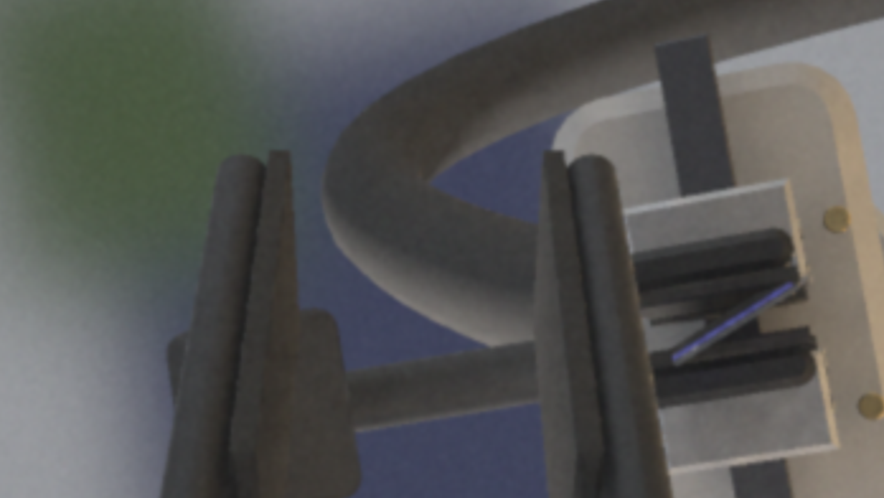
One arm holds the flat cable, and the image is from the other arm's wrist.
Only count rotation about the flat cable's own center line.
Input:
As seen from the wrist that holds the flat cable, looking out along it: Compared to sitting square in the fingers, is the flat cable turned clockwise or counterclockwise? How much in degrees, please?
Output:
clockwise, 23°
